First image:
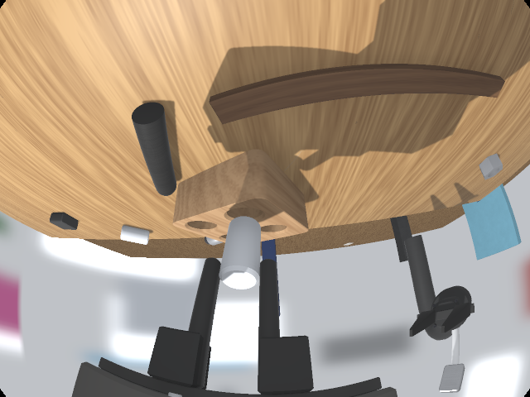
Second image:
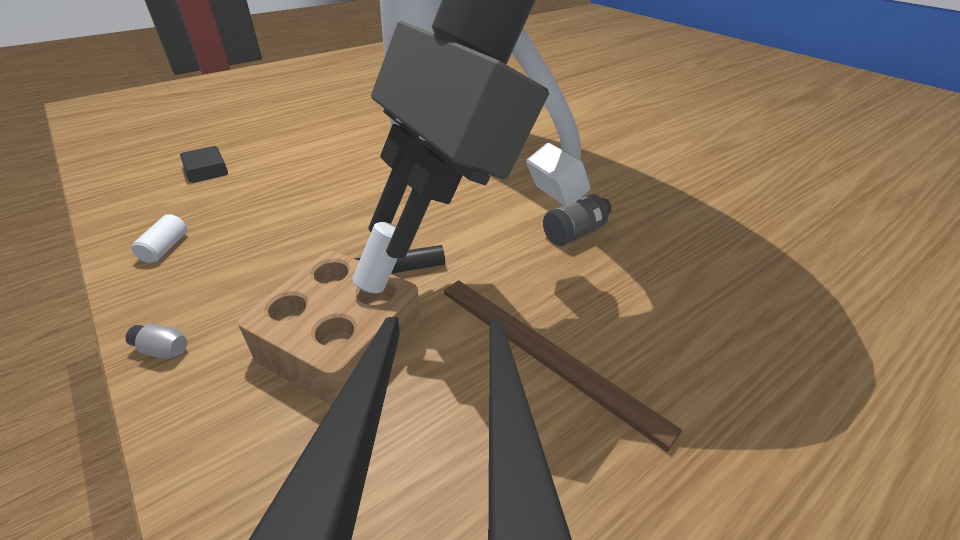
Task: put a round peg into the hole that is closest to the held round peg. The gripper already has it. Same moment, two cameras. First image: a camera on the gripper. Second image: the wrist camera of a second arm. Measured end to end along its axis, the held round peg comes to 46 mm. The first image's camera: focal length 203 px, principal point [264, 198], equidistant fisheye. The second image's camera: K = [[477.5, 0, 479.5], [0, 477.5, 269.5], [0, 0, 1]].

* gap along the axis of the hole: 6.7 mm
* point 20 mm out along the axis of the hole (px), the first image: [245, 243]
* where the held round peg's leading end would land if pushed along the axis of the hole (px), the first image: [244, 218]
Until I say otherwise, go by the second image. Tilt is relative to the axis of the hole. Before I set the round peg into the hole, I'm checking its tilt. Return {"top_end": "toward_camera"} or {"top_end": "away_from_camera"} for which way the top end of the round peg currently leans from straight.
{"top_end": "away_from_camera"}
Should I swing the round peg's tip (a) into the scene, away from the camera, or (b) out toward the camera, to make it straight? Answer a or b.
a
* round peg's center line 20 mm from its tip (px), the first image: [242, 247]
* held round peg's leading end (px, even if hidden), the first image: [244, 227]
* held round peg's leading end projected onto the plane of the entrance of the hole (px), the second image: [368, 292]
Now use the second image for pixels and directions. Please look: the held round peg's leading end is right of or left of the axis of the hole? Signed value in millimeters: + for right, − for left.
-5.2
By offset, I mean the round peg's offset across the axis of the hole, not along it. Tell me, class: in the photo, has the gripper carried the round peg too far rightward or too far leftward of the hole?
It has carried it too far leftward.
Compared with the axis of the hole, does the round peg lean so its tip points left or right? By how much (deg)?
29° left
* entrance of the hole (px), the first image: [244, 215]
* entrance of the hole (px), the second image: [376, 290]
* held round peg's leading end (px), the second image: [367, 285]
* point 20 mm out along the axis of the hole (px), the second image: [372, 269]
